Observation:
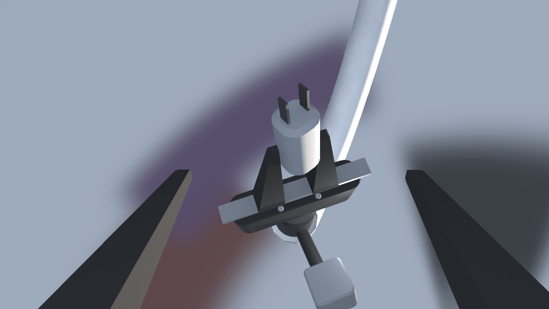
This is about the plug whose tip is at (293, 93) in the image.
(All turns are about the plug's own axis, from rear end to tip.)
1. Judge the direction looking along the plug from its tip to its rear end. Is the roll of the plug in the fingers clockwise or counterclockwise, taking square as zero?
counterclockwise
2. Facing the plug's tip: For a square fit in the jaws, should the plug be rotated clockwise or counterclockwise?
clockwise
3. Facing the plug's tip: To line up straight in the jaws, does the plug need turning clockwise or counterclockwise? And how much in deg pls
clockwise, 20°
